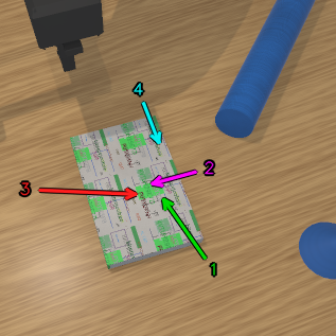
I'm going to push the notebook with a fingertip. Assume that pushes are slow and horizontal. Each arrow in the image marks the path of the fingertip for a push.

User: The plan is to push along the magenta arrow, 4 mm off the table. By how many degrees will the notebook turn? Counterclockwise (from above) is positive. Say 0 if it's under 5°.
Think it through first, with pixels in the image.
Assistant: The push goes from [195, 171] to [152, 183].
In the image, it goes mostly left.
The center of mass is at [133, 188].
The push's line passes through the center of mass.
Pushing left, through the center of mass, slides it with almost no turn.
Answer: 0
